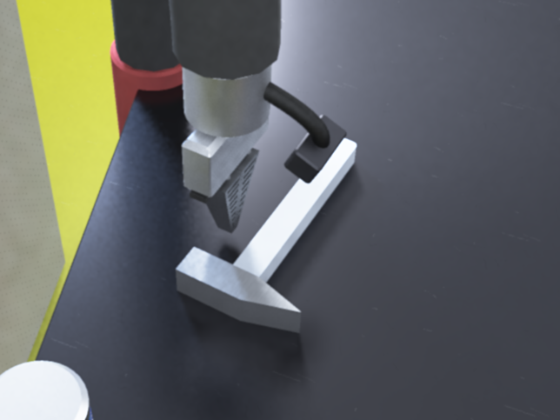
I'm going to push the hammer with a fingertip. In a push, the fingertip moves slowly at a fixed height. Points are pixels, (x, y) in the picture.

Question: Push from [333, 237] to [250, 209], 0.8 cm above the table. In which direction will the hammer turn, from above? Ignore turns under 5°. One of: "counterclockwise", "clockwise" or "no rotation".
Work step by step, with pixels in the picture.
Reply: In the picture, it goes mostly left.
The center of mass is at [237, 280].
The push's line passes above the center of mass.
Pushing left, above the center of mass, turns it counterclockwise.
Answer: counterclockwise
